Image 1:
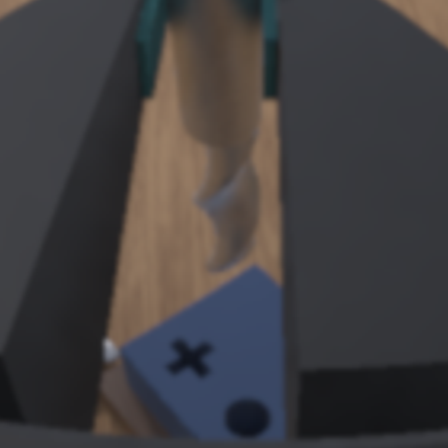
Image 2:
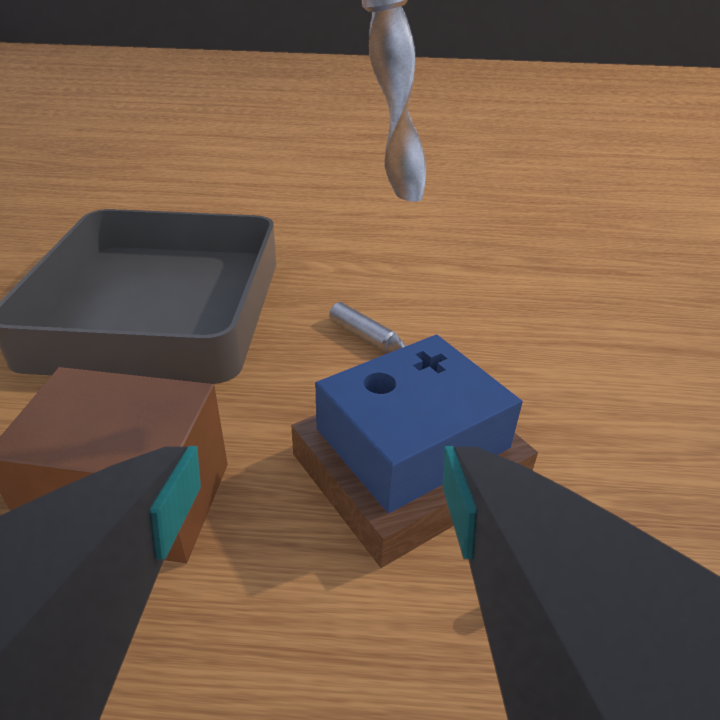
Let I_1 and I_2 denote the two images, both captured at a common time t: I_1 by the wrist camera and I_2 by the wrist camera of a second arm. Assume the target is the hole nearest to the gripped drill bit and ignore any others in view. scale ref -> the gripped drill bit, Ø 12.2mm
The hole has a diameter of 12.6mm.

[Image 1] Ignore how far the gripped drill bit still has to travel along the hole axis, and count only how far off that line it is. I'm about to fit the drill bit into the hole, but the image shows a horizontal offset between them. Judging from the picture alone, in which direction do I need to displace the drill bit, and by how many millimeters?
Right, 3.3 mm.
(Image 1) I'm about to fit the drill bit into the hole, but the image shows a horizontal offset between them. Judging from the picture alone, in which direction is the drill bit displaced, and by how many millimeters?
Left, 3.3 mm.
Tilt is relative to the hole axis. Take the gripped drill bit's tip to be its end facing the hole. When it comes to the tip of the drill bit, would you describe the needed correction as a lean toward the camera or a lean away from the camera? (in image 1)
Toward
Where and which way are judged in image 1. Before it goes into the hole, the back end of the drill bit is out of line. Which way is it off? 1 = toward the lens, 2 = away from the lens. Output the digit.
1
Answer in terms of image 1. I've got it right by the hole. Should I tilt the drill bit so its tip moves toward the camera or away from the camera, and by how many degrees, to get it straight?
Tip toward the camera, 11°
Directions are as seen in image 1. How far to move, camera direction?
5.3 mm toward the camera.
